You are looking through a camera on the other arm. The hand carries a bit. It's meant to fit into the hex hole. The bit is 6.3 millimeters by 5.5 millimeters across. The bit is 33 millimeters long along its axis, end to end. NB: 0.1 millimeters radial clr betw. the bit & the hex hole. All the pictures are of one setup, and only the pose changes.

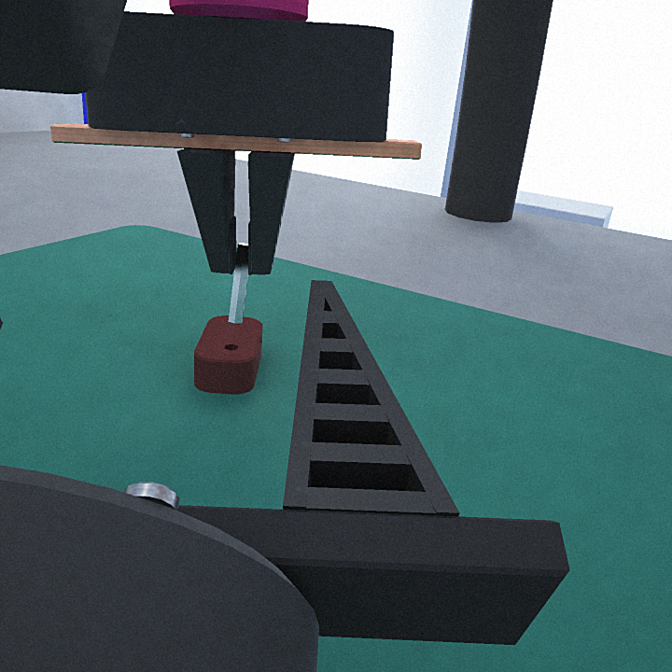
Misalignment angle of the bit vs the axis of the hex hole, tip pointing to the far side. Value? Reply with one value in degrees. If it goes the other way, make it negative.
-8.1
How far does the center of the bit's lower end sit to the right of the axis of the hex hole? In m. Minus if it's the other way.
0.0013
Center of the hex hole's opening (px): (231, 347)

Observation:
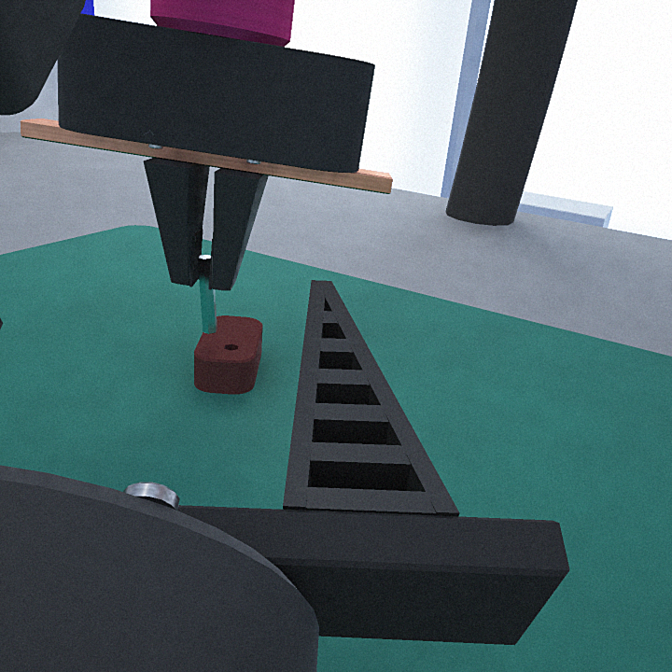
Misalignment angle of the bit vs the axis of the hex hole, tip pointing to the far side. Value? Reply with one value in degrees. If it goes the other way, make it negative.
1.5
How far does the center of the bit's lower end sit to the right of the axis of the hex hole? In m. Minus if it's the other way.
-0.0089
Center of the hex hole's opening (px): (231, 347)

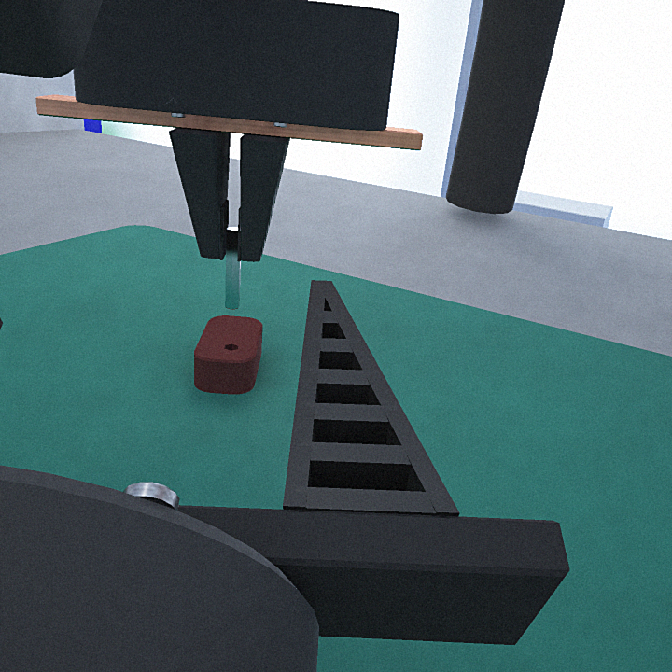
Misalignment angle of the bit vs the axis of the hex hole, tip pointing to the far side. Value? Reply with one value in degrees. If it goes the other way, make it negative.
0.0
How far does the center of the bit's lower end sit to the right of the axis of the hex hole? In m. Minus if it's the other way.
0.0000
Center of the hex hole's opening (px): (231, 347)

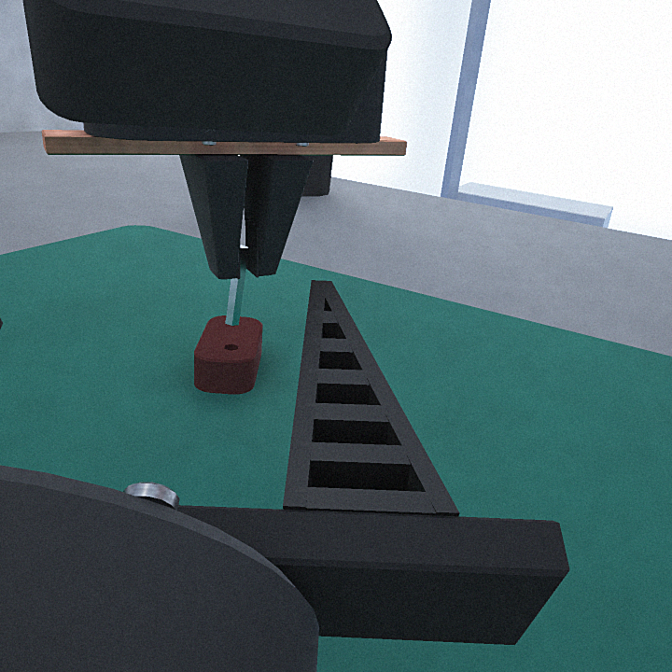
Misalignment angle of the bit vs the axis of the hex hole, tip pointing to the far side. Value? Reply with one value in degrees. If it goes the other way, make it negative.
-3.9
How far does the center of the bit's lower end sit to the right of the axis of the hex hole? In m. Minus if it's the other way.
0.0000
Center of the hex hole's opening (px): (231, 347)

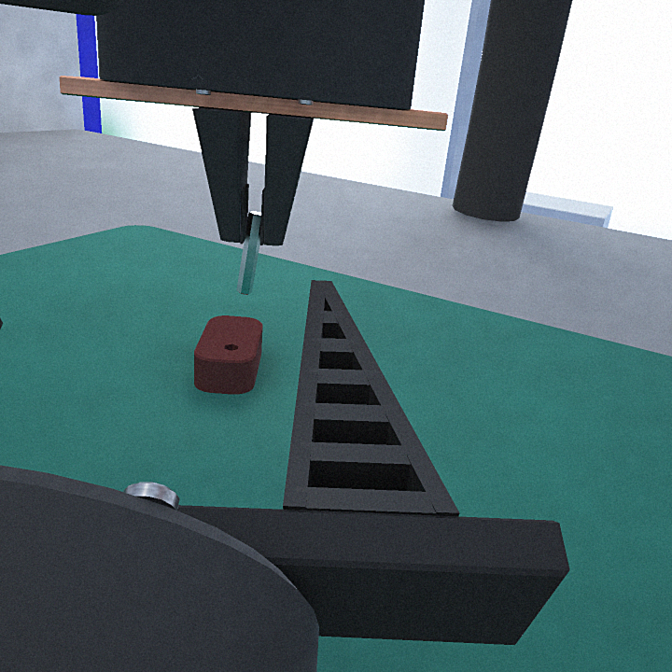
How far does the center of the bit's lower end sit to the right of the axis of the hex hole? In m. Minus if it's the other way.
0.0046
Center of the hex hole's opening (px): (231, 347)

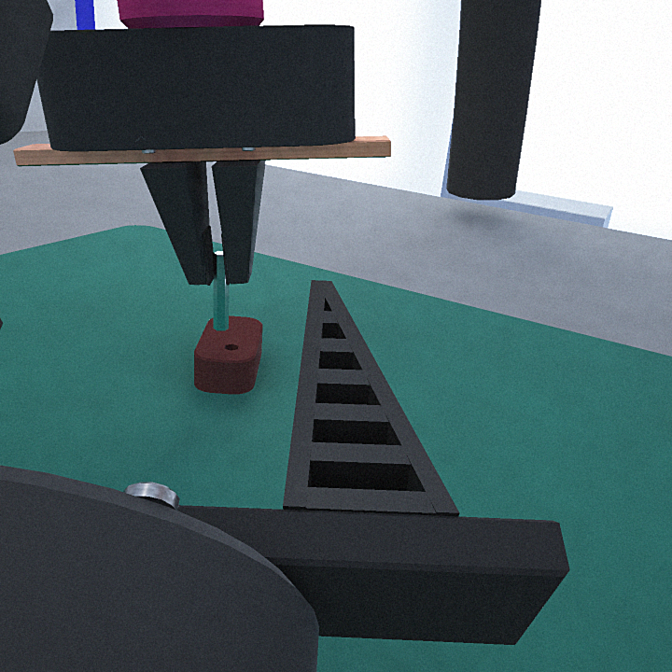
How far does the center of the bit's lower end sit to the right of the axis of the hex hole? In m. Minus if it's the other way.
-0.0044
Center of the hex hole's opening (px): (231, 347)

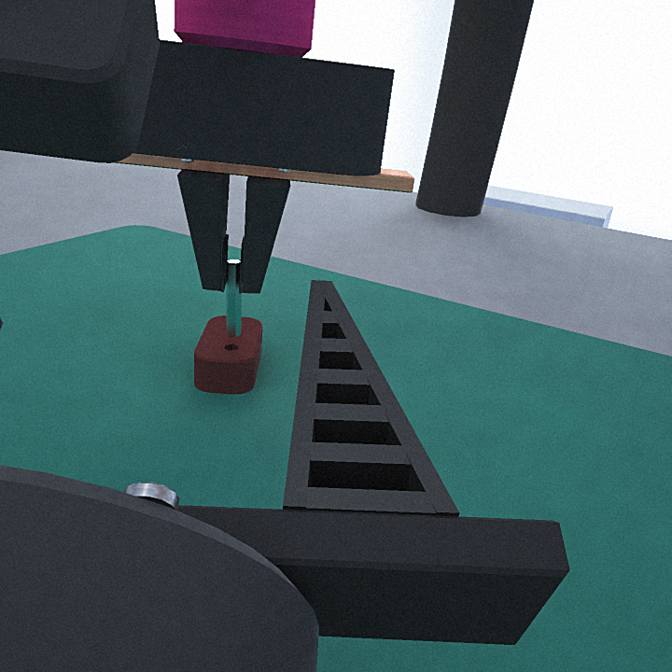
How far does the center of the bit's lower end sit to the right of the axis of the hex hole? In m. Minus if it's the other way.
0.0009
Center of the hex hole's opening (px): (231, 347)

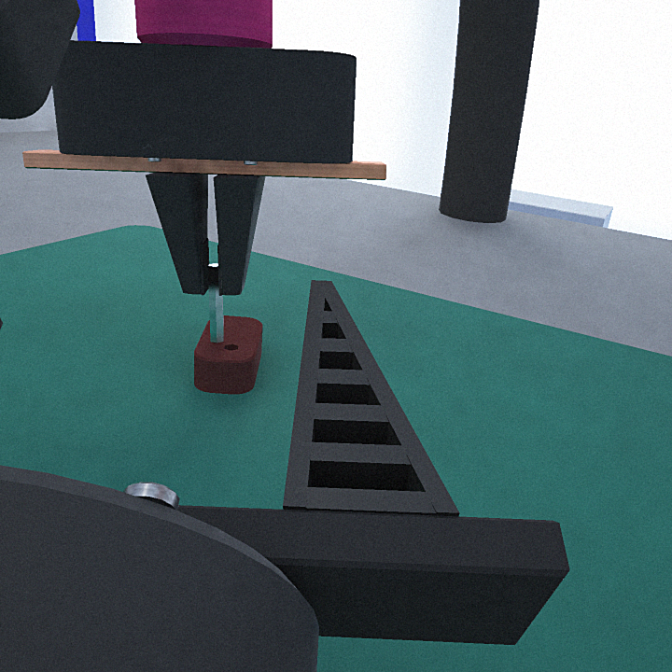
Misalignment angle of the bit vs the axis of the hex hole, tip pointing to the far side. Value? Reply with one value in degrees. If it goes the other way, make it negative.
-5.3
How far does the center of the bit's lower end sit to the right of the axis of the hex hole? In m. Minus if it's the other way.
-0.0059
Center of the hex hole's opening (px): (231, 347)
